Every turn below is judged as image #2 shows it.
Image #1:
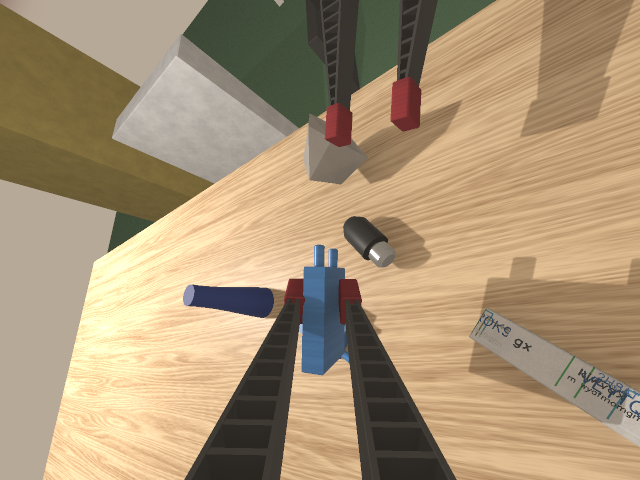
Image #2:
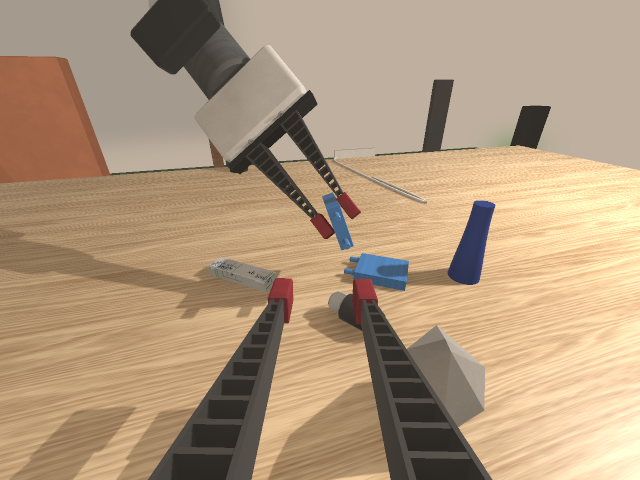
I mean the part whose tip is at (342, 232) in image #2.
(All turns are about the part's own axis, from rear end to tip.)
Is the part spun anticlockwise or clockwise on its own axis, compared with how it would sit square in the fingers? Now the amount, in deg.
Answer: 19 deg clockwise
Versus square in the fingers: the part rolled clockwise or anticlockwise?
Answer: Clockwise
